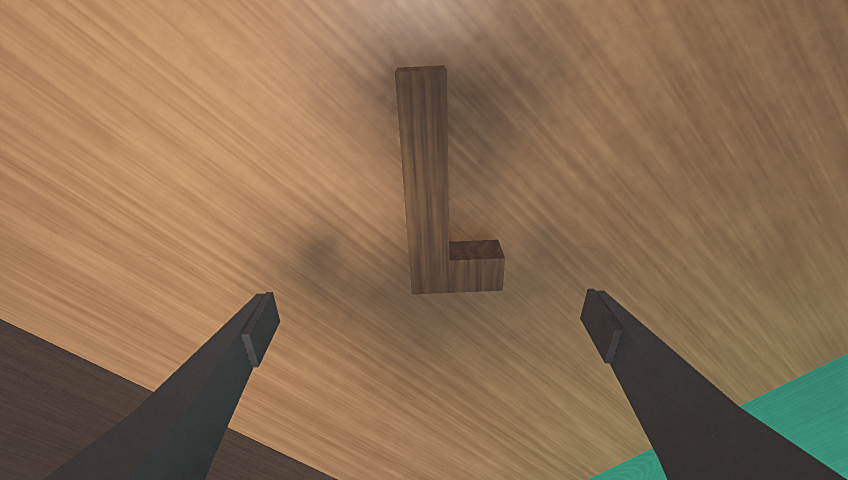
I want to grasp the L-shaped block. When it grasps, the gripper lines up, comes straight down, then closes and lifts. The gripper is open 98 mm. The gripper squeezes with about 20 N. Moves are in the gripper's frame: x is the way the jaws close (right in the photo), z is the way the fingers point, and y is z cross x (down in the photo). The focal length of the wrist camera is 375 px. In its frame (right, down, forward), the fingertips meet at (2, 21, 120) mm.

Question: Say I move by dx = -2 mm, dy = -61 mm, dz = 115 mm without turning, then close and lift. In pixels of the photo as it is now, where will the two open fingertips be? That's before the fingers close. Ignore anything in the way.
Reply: (324, 66) and (517, 65)

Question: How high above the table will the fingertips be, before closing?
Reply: 13 mm

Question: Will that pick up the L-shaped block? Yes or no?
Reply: Yes
